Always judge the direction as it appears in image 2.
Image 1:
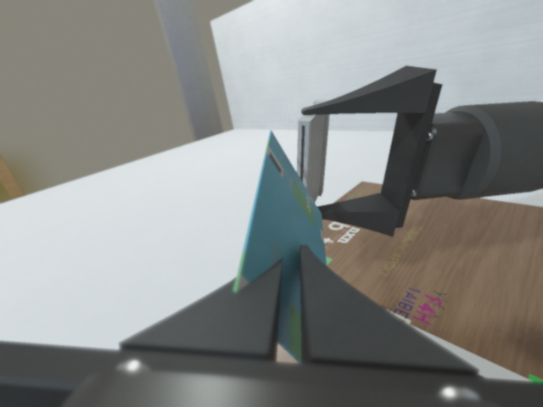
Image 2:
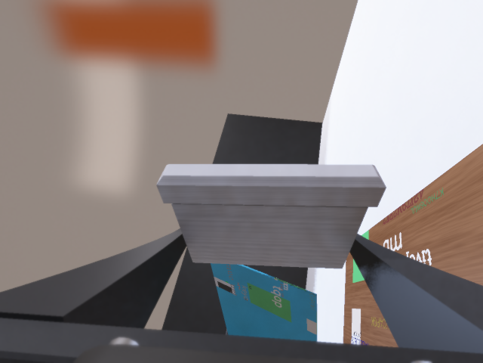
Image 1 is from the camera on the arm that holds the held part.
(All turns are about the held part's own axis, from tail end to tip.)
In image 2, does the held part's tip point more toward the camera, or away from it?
Toward
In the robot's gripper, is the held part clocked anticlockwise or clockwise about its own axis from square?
Clockwise
